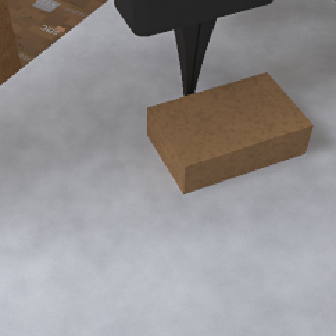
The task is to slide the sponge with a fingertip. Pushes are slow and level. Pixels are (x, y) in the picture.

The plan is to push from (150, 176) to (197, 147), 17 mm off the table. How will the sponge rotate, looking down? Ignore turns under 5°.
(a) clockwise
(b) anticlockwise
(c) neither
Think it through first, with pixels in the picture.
In the picture, it goes mostly right.
The center of mass is at (226, 130).
The push's line passes through the center of mass.
Pushing right, through the center of mass, slides it with almost no turn.
Answer: c
